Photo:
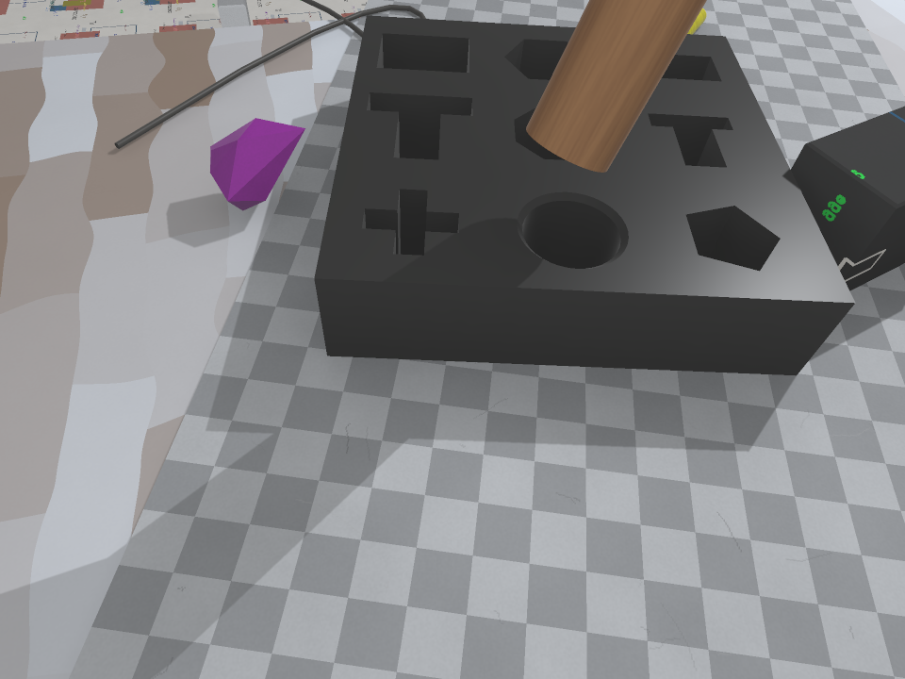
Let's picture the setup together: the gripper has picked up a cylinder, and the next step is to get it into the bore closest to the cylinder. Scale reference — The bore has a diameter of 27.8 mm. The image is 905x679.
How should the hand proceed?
Swing the cylinder's back end 16 deg left and 22 deg to the near side, pivoting on its bottom. Shift the cylinder 6.5 mm right and 4.1 mm to the near side. Then push it straight in.
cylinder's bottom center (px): (567, 148)
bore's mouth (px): (572, 228)
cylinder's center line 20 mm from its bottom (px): (607, 73)
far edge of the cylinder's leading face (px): (565, 137)
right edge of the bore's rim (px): (622, 239)
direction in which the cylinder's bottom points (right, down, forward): [-0.40, 0.76, 0.51]
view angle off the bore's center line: 49 deg
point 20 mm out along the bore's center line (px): (587, 170)
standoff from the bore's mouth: 22.2 mm
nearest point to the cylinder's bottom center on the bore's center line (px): (589, 162)
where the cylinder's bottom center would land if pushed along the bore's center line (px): (552, 214)
